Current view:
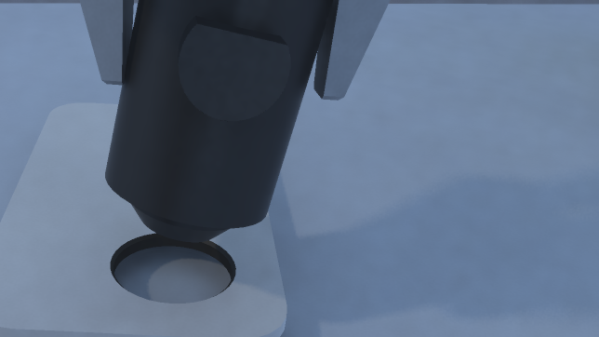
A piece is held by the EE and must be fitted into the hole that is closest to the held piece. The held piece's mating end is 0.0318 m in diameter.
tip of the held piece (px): (178, 223)
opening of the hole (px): (173, 265)
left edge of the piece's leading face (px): (140, 215)
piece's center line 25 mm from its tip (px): (200, 138)
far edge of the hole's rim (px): (175, 234)
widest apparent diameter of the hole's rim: 119 px
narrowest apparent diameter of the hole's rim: 66 px
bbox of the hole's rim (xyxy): [113, 234, 232, 301]
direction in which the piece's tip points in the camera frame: [-0.22, 0.88, 0.43]
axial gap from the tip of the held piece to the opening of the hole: 0.0162 m
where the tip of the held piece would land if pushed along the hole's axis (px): (175, 272)
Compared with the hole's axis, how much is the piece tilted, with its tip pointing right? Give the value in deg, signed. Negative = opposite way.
-10
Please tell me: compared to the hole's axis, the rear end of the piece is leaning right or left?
right
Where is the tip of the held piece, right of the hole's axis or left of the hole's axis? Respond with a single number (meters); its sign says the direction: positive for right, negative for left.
0.0008
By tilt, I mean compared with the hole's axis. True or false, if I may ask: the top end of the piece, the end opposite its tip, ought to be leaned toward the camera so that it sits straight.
True
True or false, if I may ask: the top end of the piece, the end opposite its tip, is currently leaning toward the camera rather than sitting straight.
False
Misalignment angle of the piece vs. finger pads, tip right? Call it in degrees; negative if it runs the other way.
-10
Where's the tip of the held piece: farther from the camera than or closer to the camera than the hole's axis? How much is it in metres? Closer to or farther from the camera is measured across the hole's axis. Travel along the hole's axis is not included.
0.0034 m closer
